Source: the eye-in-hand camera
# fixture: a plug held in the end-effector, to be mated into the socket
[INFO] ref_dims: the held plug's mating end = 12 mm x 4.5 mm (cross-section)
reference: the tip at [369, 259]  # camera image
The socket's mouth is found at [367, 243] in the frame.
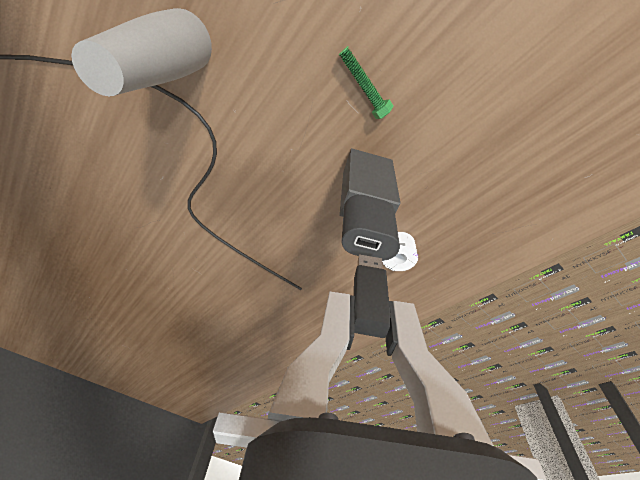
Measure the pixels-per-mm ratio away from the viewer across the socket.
1.4

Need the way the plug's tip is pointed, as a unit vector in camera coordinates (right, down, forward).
[0.12, -0.54, 0.83]

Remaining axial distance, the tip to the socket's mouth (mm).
12.6 mm

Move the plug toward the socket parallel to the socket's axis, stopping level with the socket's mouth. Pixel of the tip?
[369, 243]

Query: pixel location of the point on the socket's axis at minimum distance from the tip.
[368, 258]

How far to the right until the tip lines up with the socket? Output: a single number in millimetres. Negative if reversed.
-0.7

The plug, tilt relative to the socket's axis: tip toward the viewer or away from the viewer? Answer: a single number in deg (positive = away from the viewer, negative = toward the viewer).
7

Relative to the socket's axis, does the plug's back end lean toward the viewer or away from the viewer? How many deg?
7° toward
